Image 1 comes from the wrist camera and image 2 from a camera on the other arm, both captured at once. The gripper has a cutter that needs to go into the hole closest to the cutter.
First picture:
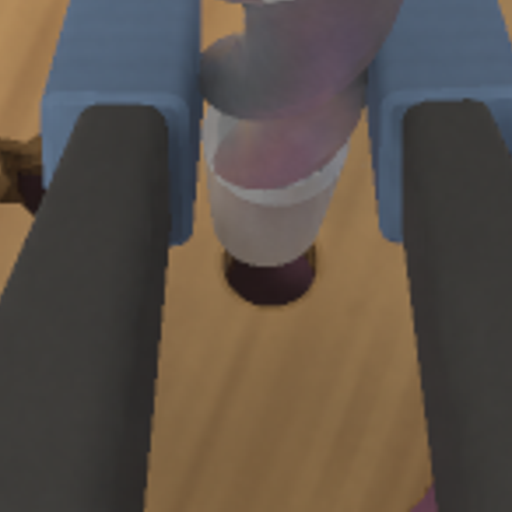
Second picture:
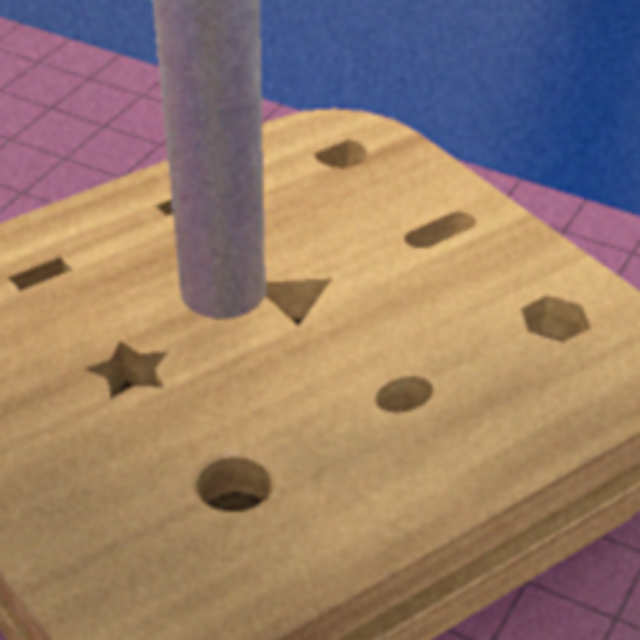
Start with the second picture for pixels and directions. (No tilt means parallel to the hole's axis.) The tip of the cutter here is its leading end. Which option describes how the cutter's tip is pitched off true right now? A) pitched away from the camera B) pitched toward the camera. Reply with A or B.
A
